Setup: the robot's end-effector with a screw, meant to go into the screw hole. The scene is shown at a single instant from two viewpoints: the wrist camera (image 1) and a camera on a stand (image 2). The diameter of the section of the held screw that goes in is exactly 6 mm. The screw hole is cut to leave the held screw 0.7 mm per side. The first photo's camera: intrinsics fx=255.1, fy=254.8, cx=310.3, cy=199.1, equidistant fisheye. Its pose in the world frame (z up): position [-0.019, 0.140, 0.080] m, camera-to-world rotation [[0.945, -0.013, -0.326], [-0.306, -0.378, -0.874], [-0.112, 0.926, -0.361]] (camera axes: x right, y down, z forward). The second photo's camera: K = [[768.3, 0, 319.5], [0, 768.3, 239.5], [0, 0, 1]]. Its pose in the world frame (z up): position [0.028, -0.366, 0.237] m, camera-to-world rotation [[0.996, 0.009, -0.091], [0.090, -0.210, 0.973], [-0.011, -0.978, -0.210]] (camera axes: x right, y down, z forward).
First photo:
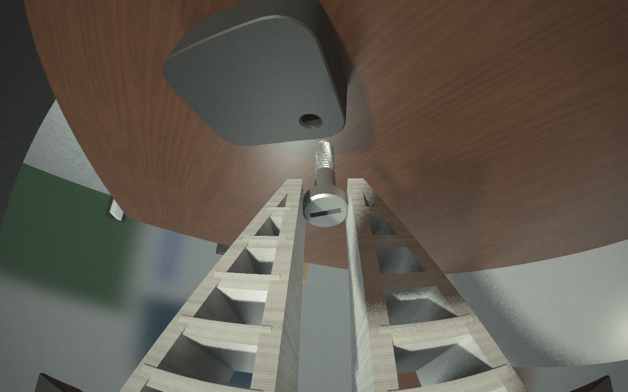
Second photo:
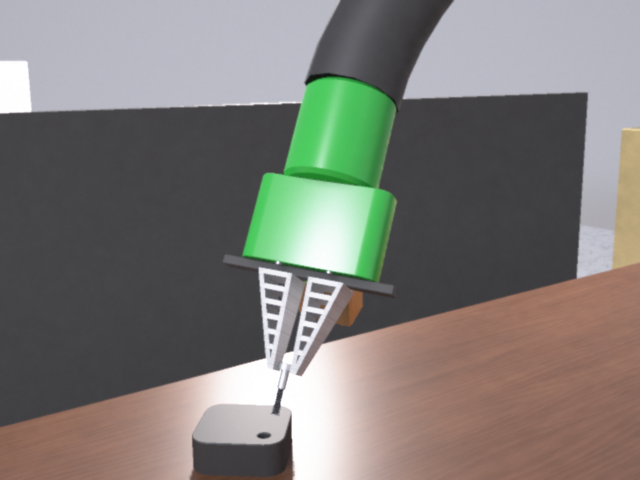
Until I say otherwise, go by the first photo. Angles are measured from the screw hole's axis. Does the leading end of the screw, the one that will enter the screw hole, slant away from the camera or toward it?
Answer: away
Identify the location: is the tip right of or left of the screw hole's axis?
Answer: Right
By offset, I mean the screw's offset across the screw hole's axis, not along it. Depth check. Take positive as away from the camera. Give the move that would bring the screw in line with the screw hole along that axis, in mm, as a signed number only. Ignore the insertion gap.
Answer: +3.5
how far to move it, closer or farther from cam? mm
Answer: farther, 3.5 mm
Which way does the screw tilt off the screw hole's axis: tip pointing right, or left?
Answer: Left
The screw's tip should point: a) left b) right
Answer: b
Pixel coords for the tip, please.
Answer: (324, 147)
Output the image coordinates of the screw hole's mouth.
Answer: (310, 121)
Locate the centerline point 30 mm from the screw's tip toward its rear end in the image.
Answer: (325, 206)
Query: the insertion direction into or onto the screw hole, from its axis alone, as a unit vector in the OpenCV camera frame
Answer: [0.11, -0.93, 0.36]
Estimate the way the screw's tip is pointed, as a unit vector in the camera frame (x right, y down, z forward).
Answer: [0.04, -0.66, 0.75]
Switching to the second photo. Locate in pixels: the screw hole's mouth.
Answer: (263, 435)
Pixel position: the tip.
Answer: (274, 415)
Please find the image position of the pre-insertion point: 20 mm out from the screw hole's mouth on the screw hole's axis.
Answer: (263, 405)
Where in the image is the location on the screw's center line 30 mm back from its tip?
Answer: (286, 367)
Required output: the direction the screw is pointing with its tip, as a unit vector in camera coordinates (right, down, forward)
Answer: [-0.23, 0.95, -0.20]
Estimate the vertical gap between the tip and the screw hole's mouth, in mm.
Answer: 13.3 mm
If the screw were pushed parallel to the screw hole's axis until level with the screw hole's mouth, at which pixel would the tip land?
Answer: (275, 435)
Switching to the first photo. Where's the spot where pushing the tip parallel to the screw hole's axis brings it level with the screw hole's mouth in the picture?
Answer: (327, 117)
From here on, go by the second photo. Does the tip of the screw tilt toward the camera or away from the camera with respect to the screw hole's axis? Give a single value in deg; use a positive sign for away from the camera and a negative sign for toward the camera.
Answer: -23
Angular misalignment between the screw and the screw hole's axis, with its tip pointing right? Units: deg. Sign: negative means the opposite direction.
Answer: -16
